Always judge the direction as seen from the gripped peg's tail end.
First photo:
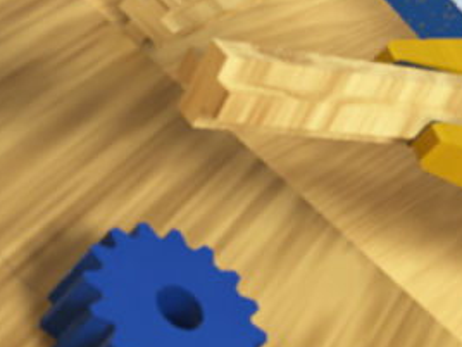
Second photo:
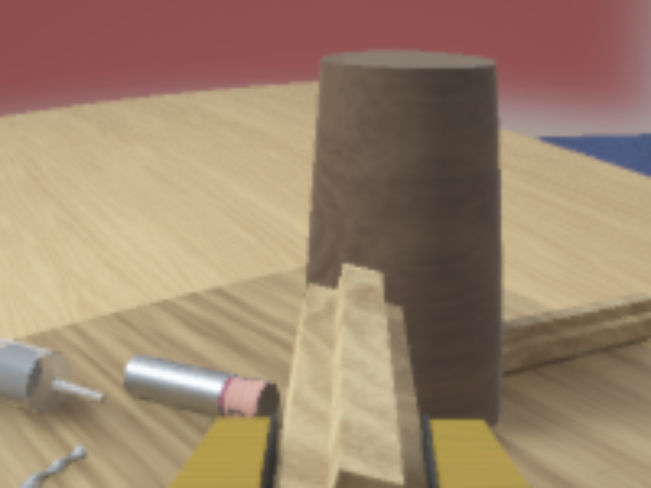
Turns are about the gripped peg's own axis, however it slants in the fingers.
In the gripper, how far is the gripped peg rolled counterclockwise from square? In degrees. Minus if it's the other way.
-15
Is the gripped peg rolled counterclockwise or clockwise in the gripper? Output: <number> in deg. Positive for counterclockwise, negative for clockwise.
-15
